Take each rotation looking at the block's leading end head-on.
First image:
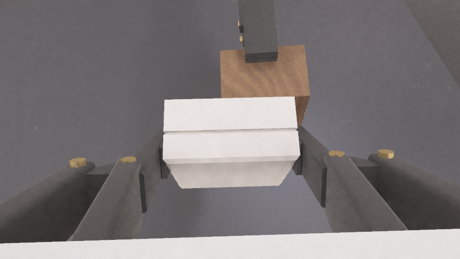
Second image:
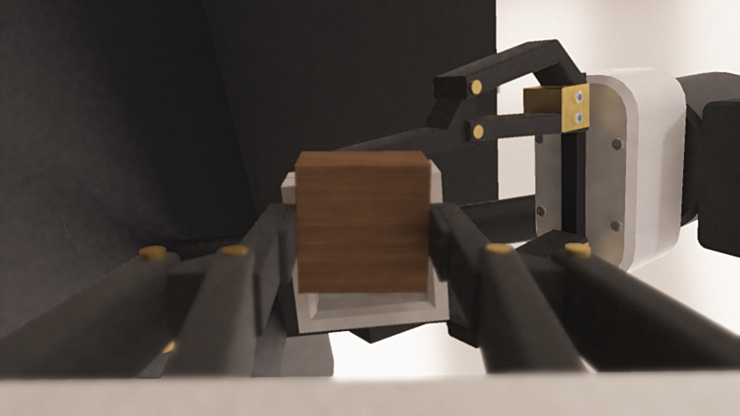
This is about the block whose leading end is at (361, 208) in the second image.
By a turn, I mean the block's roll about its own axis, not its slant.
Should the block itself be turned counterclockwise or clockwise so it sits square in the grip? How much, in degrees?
0.0 deg
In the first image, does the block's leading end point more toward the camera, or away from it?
toward
